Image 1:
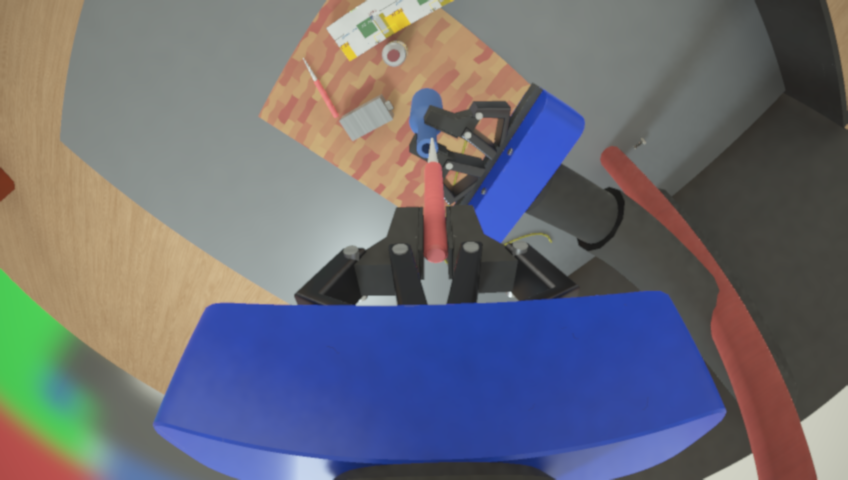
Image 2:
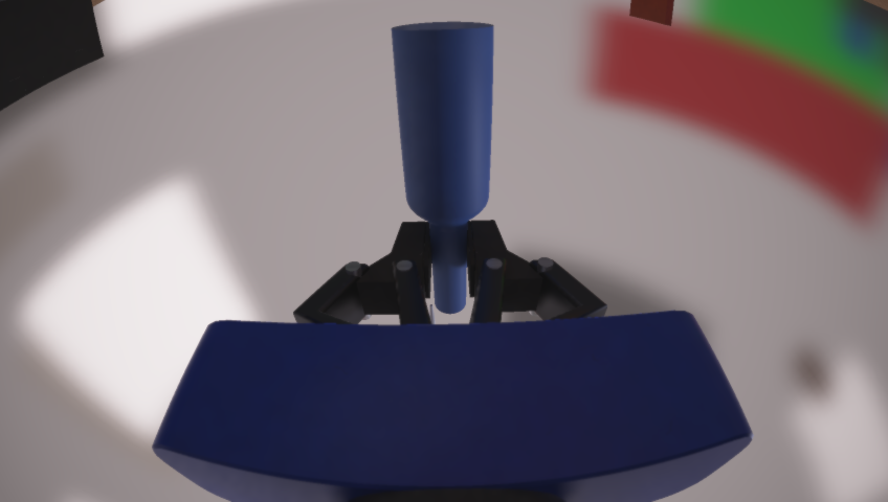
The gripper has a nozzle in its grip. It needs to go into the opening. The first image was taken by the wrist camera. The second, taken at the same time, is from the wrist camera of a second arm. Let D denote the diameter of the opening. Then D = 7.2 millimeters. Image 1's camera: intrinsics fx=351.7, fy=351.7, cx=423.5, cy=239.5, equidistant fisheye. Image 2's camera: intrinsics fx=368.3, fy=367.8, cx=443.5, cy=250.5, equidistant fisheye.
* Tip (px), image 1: (432, 138)
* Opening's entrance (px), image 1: (427, 148)
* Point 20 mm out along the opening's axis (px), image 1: (427, 163)
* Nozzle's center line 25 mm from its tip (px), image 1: (432, 156)
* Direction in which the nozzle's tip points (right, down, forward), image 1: [0.01, -0.62, 0.79]
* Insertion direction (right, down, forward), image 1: [0.01, -0.62, 0.79]
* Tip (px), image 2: (431, 305)
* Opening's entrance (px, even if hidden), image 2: (450, 302)
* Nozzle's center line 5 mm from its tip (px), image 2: (431, 313)
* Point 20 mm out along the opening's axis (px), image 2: (451, 333)
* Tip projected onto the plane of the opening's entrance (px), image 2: (431, 301)
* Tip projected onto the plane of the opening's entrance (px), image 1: (432, 137)

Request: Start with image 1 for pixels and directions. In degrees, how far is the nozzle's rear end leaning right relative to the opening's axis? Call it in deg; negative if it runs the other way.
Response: 0

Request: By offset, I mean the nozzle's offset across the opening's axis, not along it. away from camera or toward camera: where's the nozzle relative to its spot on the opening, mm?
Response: toward camera, 7 mm

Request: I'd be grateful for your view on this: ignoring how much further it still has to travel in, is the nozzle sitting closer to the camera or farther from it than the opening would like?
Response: closer

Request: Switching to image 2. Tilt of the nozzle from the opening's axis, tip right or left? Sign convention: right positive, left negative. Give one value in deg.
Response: 0
